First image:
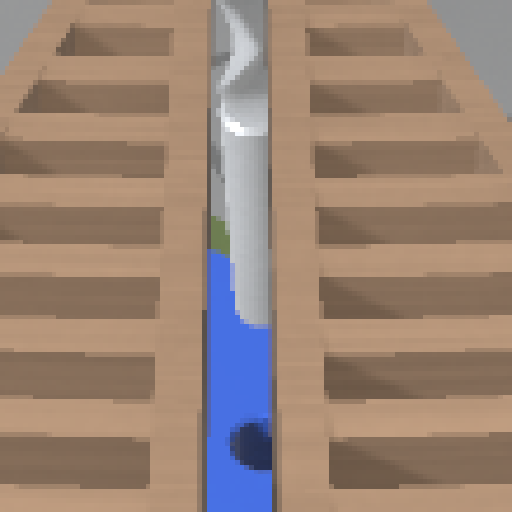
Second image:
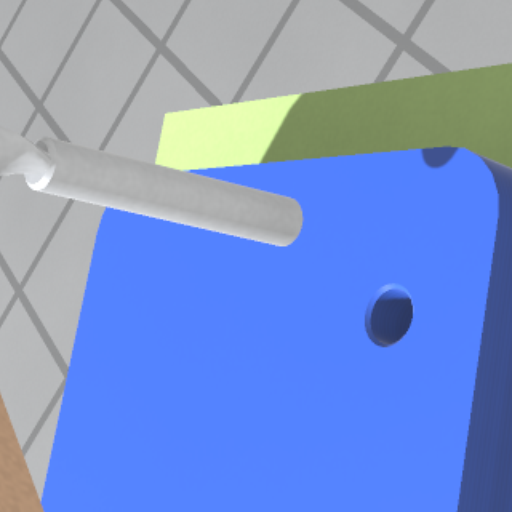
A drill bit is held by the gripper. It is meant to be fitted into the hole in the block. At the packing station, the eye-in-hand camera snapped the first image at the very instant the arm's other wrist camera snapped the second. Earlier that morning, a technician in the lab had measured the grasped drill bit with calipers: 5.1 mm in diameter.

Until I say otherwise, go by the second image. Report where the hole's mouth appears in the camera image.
(388, 315)

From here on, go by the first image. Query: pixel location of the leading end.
(263, 306)

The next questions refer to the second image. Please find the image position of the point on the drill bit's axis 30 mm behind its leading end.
(48, 165)

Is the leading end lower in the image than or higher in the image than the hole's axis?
Higher

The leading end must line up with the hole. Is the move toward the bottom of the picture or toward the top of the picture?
Down

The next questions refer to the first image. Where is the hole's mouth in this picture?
(265, 442)

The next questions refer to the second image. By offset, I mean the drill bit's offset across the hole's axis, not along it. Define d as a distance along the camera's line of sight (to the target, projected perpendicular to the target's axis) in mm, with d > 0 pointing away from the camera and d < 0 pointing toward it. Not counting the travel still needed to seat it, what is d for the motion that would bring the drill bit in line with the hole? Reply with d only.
-5

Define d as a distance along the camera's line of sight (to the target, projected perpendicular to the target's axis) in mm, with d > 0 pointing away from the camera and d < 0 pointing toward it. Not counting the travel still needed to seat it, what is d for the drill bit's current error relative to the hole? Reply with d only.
5

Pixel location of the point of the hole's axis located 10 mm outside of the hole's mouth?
(316, 290)

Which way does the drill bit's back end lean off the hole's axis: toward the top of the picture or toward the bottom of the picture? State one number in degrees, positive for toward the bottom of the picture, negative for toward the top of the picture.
5

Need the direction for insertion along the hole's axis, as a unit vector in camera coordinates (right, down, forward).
[0.84, 0.32, 0.43]

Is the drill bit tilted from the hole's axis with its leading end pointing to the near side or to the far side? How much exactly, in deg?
Far side, 3 degrees

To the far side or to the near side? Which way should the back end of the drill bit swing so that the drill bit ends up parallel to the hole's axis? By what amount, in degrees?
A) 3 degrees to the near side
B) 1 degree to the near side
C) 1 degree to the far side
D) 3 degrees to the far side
D

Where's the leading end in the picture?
(288, 222)

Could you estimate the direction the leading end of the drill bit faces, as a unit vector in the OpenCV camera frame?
[0.85, 0.23, 0.48]

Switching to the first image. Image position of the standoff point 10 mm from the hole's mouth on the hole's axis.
(264, 384)

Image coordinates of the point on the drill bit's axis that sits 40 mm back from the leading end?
(247, 40)

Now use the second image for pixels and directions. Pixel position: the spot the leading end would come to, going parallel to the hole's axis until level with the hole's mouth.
(371, 253)

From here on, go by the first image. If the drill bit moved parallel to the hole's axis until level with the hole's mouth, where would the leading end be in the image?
(263, 376)

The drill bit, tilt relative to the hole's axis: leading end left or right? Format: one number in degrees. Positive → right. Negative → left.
1

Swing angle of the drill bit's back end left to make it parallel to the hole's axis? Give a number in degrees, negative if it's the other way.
-1
